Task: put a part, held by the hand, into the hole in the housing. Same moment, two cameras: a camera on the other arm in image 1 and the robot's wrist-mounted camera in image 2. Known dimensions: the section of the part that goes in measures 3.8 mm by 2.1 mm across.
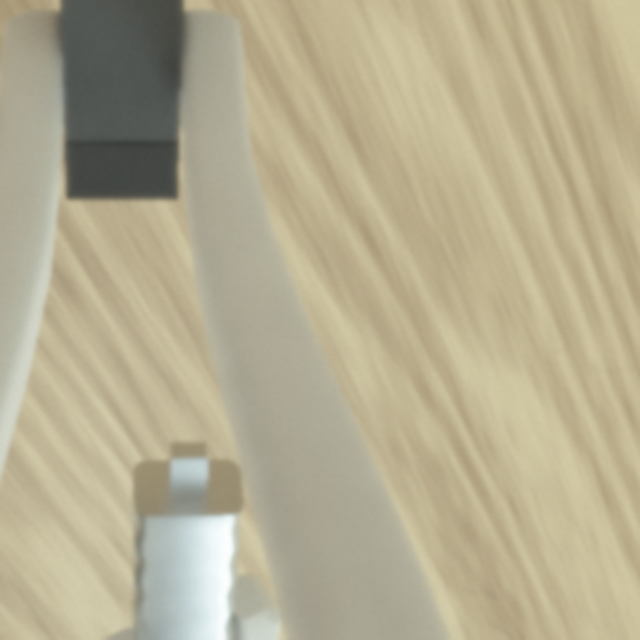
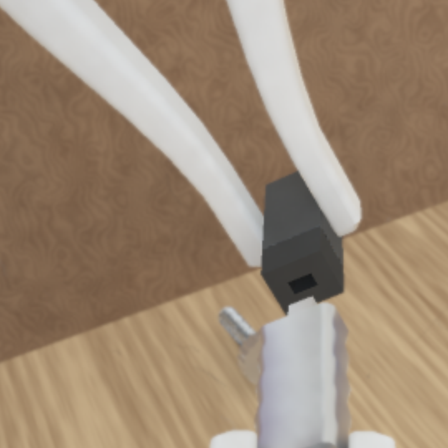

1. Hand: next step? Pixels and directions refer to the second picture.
Move the part 15.1 mm farther from the camera. Then guide it straight in.
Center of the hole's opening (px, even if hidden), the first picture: (122, 167)
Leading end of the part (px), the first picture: (189, 450)
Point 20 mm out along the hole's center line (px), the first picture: (122, 304)
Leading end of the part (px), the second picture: (303, 306)
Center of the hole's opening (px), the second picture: (302, 283)
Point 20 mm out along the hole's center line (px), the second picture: (302, 358)
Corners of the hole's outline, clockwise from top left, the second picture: (287, 282), (311, 273), (318, 285), (294, 294)
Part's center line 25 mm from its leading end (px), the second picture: (302, 422)
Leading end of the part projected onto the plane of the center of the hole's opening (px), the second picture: (304, 204)
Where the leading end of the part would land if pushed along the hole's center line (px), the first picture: (196, 267)
